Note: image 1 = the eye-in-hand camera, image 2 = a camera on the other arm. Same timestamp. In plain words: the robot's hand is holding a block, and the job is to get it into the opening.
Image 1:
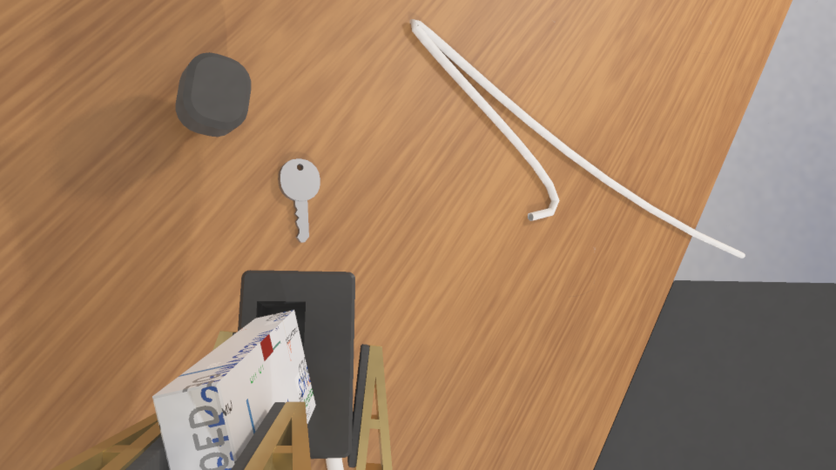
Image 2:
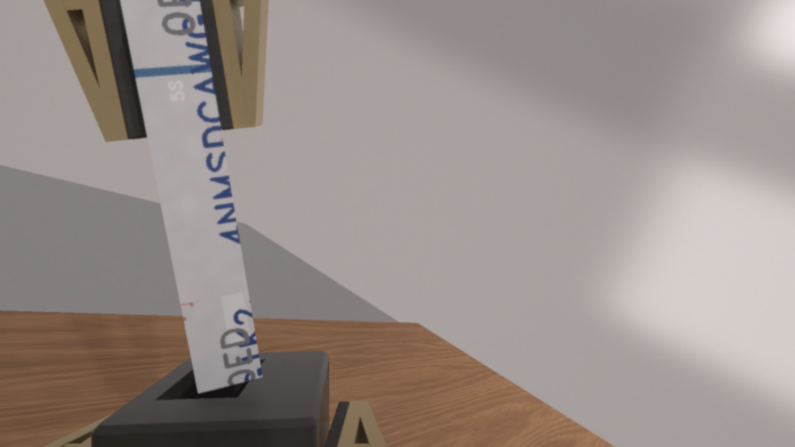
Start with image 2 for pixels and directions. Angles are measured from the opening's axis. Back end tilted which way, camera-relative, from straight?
Toward the camera.

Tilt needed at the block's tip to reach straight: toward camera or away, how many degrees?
Toward, 13°

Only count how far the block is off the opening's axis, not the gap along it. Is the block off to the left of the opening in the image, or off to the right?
It's off to the right.

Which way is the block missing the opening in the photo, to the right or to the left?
It's missing it to the right.

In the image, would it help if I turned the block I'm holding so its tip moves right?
No

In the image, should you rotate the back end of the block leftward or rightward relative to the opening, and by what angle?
Rightward, 10°

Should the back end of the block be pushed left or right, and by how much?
Right, 10°

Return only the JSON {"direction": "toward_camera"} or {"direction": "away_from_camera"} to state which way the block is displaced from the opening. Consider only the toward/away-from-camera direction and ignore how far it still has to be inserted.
{"direction": "toward_camera"}

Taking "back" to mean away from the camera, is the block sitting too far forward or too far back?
too far forward

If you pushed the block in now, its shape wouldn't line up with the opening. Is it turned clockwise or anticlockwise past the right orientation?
It's turned anticlockwise past it.

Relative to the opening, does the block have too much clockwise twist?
No.

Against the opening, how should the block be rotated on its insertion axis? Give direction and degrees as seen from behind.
Clockwise 13°

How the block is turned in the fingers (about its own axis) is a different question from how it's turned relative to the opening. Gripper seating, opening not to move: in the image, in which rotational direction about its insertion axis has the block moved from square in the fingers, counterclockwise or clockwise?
Counterclockwise

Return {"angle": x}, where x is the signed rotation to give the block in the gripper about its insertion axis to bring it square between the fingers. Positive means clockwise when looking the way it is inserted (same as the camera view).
{"angle": 13}

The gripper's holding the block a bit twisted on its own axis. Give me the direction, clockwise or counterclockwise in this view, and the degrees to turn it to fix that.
Clockwise, 13°
